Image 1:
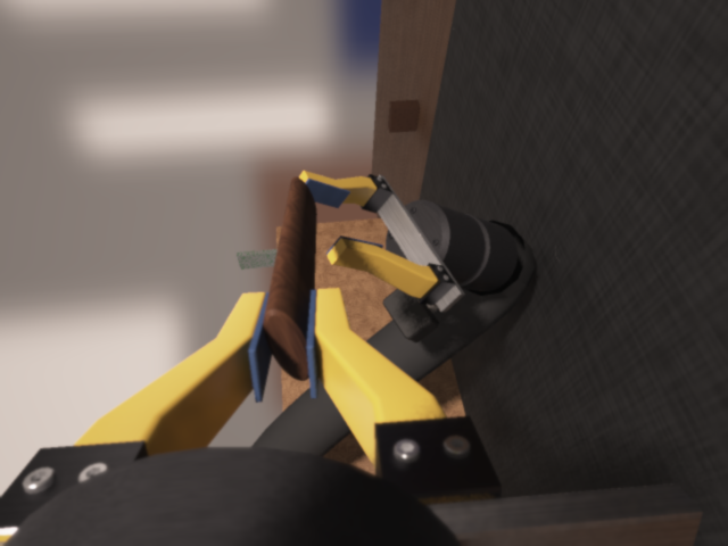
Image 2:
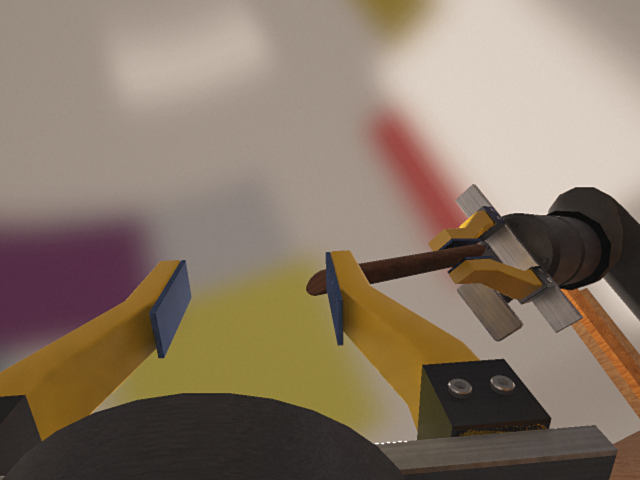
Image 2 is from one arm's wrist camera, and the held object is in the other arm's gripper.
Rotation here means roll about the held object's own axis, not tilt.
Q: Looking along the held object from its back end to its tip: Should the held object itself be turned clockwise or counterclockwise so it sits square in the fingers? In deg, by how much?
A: Clockwise, 15°
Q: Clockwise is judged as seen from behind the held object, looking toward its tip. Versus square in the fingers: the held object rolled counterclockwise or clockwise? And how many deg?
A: Counterclockwise, 15°
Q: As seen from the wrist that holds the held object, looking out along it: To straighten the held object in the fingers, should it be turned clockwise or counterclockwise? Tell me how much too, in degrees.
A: Clockwise, 15°
